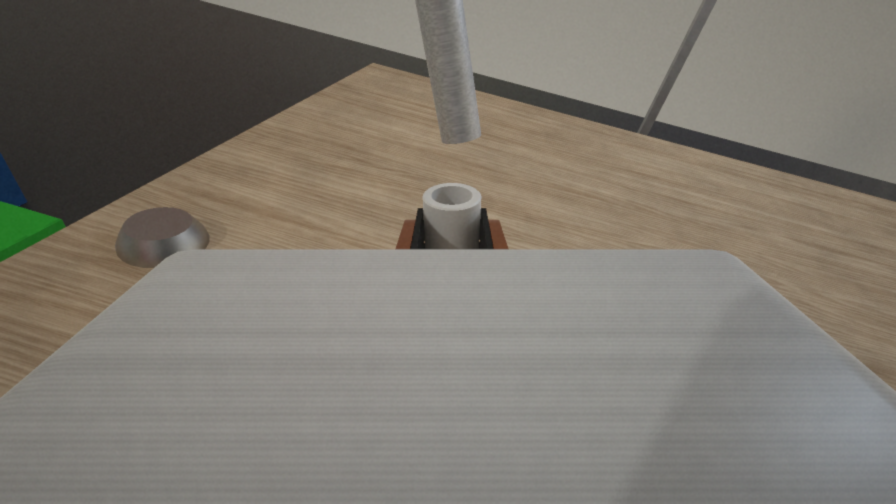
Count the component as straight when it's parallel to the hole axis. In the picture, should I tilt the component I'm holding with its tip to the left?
Yes

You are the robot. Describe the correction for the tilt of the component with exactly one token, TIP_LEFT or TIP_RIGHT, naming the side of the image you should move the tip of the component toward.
TIP_LEFT

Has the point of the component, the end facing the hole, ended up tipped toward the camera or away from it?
Toward the camera

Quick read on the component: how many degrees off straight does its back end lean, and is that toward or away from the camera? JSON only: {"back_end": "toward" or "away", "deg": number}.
{"back_end": "away", "deg": 5}

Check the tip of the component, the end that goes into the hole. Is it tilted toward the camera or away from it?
Toward the camera

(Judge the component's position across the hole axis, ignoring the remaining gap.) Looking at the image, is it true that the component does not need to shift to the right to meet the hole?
Yes

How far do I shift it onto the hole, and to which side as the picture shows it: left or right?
2.3 mm to the left

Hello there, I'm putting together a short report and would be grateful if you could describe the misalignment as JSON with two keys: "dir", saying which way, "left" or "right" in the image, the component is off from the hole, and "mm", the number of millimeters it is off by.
{"dir": "right", "mm": 2.3}

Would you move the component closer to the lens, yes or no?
Yes

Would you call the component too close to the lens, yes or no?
No

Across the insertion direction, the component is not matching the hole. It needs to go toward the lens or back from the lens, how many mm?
Toward the lens, 2.0 mm.
